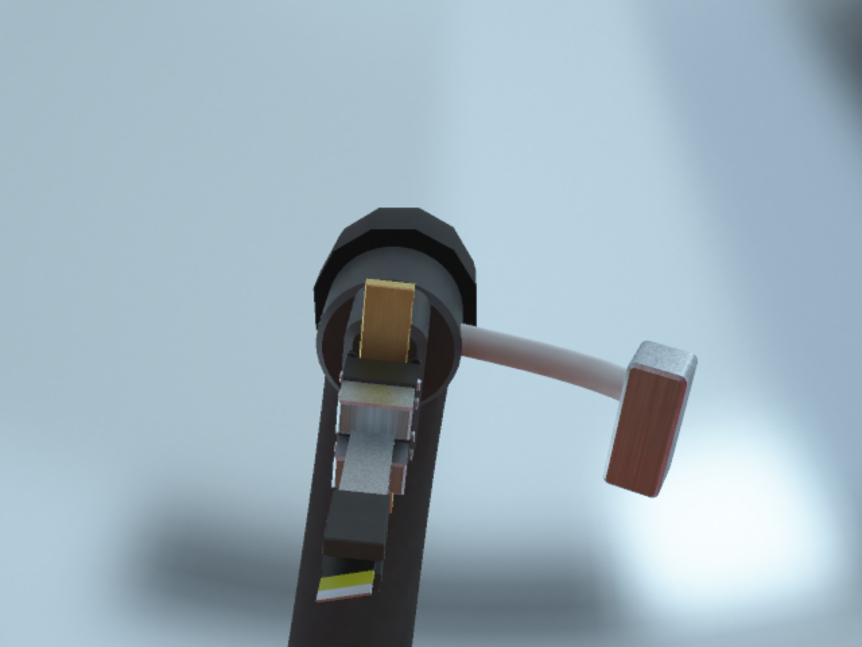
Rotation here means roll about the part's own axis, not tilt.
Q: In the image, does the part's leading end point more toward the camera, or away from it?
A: Toward

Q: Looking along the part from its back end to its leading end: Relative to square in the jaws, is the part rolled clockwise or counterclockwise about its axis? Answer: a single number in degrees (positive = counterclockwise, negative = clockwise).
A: -18
